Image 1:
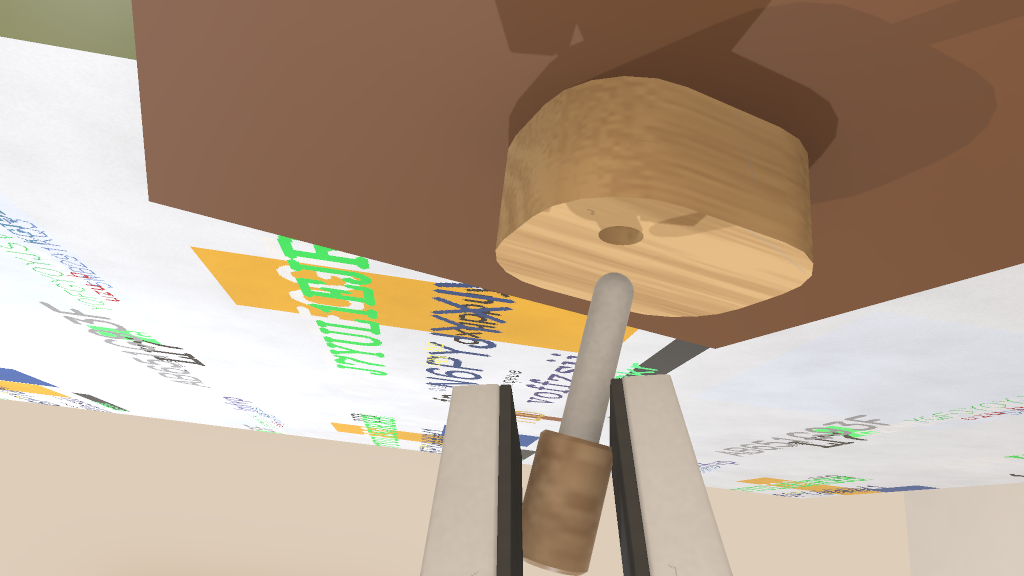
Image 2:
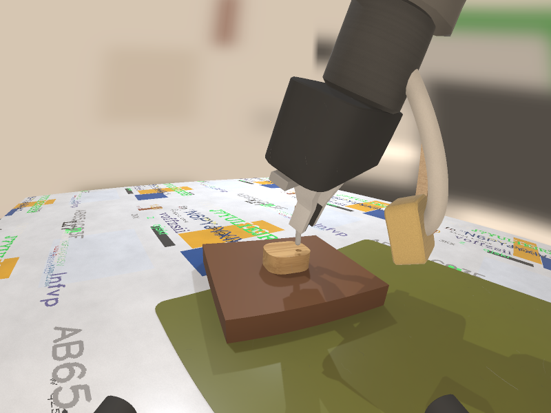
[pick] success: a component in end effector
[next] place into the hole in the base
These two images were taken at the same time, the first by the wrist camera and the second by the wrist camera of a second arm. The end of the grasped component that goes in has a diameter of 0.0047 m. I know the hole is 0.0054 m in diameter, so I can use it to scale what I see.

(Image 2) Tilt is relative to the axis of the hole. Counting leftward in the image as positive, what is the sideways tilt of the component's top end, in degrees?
2°
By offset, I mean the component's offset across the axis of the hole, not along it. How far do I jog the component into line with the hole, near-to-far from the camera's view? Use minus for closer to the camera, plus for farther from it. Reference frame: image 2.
-0.7 mm
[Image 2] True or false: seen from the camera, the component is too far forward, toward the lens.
False
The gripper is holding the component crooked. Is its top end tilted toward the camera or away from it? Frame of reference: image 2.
away
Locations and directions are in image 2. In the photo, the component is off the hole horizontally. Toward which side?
The left side
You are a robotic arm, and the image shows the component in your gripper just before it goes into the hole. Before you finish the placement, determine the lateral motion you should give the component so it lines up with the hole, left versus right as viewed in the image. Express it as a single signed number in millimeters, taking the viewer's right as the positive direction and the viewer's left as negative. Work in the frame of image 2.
+1.1 mm
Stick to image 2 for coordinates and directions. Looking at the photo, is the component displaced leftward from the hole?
Yes
